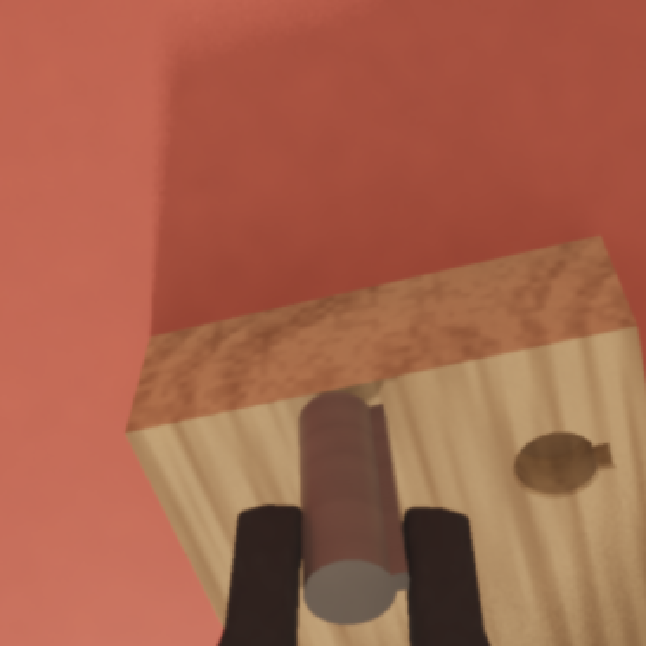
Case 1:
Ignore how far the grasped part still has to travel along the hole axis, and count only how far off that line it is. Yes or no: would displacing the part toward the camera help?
No
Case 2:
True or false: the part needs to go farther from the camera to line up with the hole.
True
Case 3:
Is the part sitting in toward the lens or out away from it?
in
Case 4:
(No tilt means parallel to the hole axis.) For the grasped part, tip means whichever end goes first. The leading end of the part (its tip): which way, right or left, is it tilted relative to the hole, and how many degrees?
Left, 3°
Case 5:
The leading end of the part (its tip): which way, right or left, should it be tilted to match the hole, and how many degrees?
Right, 3°
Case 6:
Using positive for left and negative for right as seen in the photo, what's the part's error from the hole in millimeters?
+29.7 mm
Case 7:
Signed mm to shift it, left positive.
-29.7 mm
